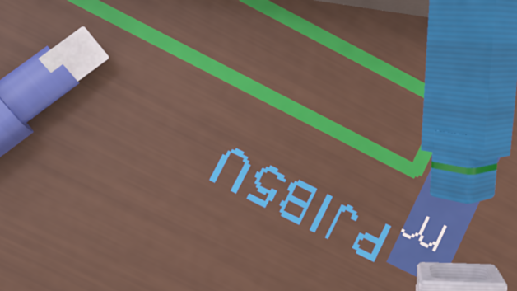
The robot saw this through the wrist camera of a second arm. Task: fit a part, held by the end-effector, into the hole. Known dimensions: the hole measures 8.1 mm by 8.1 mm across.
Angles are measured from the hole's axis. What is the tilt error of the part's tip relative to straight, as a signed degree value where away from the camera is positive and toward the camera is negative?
+5°

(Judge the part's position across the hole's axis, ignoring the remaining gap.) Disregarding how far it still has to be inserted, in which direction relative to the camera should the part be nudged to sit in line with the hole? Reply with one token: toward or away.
toward

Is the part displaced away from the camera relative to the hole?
Yes

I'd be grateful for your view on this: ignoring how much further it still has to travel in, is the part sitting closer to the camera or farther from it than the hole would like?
farther
